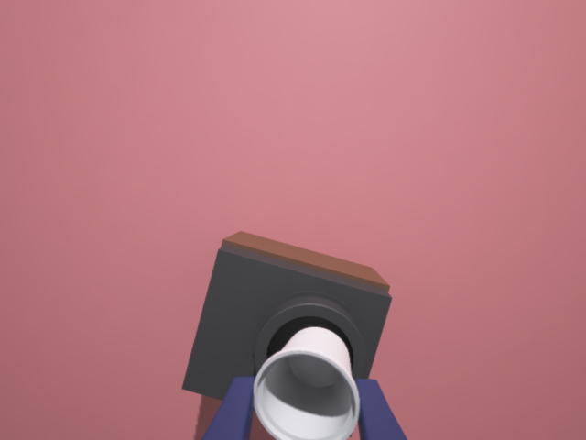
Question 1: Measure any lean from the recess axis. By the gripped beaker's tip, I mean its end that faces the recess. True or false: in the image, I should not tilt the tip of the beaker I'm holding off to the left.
False

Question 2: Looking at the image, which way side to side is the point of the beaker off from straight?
Right

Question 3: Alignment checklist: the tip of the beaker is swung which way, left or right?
right

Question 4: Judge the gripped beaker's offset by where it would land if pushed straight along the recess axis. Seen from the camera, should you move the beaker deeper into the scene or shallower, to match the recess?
Deeper

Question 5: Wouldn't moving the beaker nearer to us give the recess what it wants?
No

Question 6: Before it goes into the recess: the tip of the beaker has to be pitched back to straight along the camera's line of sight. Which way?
Away from the lens

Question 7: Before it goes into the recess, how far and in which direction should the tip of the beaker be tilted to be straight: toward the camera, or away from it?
3° away from the camera

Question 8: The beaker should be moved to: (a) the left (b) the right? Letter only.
a

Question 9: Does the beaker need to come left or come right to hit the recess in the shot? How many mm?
Left, 2.9 mm

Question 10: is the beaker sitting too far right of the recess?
yes
